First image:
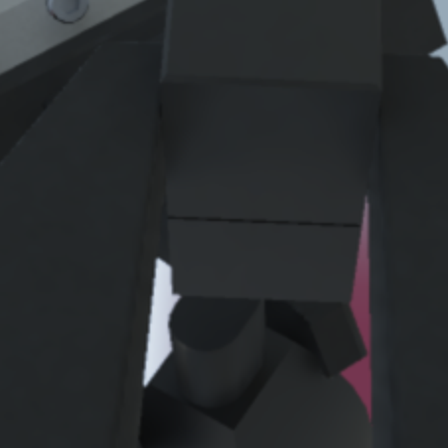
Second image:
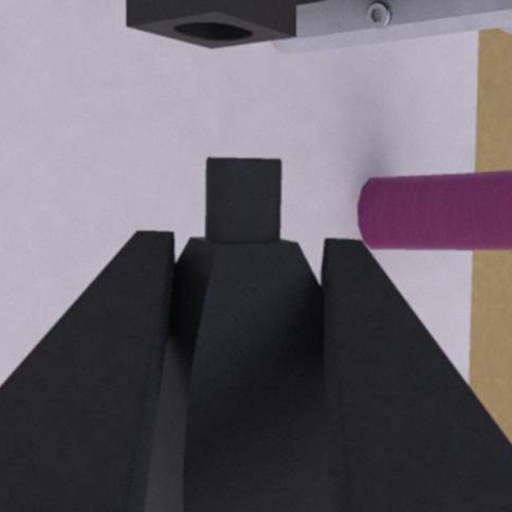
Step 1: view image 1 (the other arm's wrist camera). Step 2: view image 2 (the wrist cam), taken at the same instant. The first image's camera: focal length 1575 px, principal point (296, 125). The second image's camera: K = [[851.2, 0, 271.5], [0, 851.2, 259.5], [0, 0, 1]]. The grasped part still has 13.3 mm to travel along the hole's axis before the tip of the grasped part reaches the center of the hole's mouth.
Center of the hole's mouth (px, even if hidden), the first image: (265, 206)
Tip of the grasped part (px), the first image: (215, 306)
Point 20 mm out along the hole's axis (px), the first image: (259, 339)
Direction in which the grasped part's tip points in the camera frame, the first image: [-0.01, -0.60, -0.80]
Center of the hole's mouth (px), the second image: (213, 32)
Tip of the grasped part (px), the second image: (244, 157)
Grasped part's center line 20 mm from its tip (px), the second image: (241, 343)
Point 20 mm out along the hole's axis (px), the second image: (214, 220)
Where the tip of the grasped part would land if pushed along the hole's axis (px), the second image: (244, 29)
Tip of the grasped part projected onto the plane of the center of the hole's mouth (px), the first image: (215, 213)
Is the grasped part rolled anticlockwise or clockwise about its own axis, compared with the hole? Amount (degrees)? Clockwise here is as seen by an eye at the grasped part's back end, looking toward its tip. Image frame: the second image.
Anticlockwise, 30°
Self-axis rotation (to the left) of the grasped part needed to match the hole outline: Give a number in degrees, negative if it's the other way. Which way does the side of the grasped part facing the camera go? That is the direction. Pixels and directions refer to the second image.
-30
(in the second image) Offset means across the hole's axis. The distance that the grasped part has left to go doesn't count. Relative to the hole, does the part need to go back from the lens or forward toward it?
Back from the lens, 1.5 mm.
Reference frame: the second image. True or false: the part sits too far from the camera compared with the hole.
False
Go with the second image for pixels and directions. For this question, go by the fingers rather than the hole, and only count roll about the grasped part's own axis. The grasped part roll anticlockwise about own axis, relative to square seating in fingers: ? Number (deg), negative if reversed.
-25
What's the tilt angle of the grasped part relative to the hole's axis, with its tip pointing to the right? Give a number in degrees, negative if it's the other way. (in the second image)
1
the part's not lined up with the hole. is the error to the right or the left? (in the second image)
to the right
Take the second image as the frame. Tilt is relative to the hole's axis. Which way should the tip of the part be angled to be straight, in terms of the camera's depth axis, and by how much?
Away from the camera, 4°
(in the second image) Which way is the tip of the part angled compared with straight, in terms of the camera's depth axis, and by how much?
Toward the camera, 4°
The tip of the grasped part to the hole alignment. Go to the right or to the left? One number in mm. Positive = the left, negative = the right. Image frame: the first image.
-3.4
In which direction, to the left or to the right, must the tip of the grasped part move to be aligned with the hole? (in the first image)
Right
